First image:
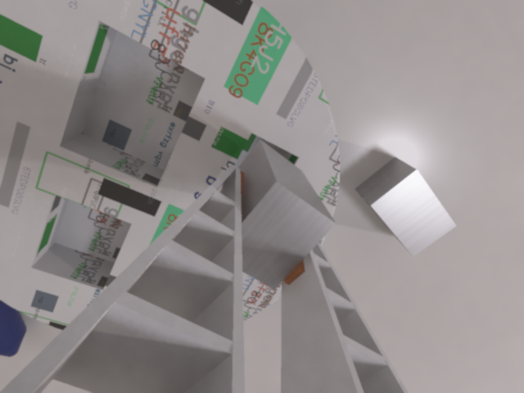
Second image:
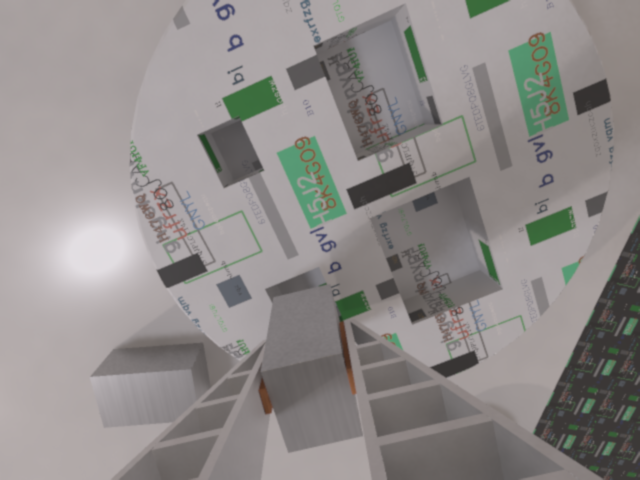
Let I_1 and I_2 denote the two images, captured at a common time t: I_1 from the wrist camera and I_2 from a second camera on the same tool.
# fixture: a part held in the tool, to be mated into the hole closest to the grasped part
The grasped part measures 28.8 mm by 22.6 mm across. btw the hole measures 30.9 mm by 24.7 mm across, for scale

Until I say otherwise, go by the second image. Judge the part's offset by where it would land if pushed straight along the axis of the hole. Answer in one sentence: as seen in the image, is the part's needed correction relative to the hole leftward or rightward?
Its needed correction is leftward.

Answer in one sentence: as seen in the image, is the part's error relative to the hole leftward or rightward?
Its error is rightward.

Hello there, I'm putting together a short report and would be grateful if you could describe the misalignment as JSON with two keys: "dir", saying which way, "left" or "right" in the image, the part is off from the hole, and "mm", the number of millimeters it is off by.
{"dir": "right", "mm": 2}

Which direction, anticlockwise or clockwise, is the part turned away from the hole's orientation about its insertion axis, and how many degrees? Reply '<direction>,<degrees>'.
clockwise,9

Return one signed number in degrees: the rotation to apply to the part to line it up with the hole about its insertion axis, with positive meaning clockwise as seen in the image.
-9
